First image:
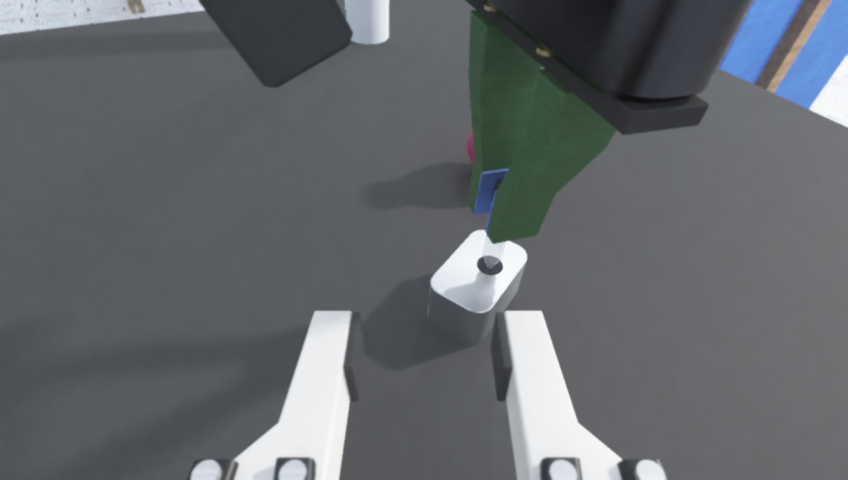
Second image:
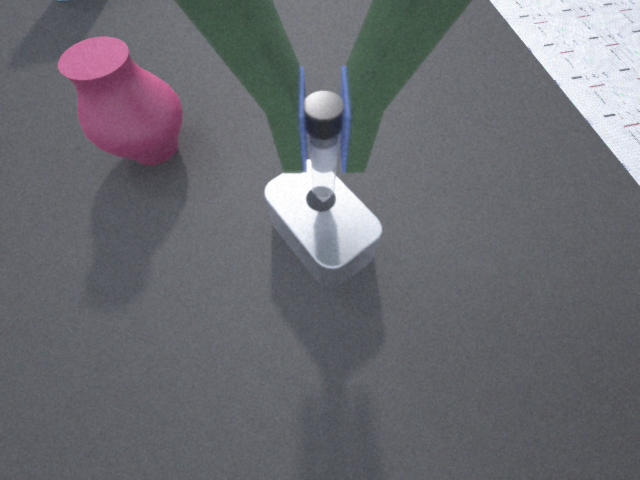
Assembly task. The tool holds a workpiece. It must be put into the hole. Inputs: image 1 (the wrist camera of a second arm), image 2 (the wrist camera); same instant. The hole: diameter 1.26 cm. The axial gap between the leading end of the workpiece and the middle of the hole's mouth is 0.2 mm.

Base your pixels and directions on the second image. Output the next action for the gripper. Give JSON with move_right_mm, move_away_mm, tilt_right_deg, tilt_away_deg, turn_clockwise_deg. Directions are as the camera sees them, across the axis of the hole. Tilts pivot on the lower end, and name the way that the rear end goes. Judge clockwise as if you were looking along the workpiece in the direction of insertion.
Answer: {"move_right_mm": -1.0, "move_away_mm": 0.6, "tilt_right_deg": 0, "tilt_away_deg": 0, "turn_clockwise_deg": 0}
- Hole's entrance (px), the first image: [489, 265]
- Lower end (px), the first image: [489, 266]
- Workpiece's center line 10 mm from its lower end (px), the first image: [493, 251]
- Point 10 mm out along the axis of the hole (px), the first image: [493, 250]
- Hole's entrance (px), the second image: [320, 198]
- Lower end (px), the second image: [323, 199]
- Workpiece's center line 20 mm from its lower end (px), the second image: [323, 167]
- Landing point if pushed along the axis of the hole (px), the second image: [323, 199]
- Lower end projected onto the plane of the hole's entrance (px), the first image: [489, 266]
